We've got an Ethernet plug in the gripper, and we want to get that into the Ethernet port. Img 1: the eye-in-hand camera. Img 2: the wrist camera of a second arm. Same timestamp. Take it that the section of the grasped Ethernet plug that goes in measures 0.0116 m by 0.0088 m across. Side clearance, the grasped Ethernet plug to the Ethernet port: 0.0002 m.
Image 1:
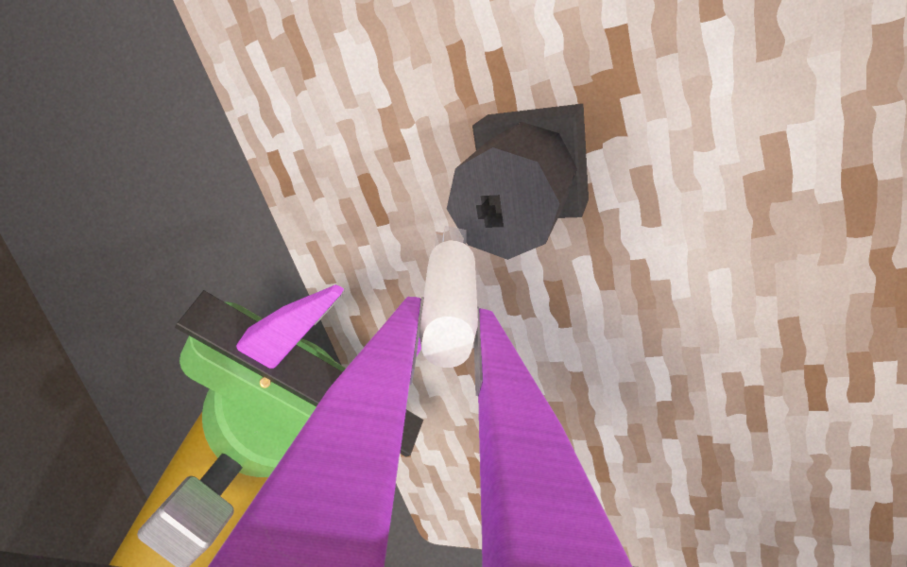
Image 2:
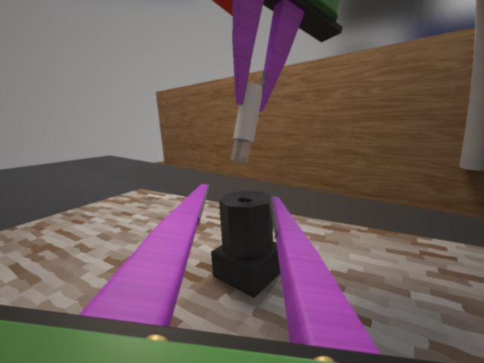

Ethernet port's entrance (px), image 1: (492, 211)
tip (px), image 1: (451, 244)
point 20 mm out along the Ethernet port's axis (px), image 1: (475, 233)
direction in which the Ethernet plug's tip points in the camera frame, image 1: [0.02, -0.47, 0.88]
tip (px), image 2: (238, 161)
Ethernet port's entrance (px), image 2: (245, 199)
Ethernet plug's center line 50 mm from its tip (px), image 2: (252, 92)
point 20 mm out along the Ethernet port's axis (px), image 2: (243, 173)
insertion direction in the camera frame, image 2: [0.04, 0.97, 0.25]
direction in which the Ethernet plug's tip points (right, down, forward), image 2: [-0.19, 0.98, 0.02]
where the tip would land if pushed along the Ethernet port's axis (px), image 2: (240, 201)
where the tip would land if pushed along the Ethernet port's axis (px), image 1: (480, 211)
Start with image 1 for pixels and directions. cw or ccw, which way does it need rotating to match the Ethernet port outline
ccw
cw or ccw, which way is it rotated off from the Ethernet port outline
cw
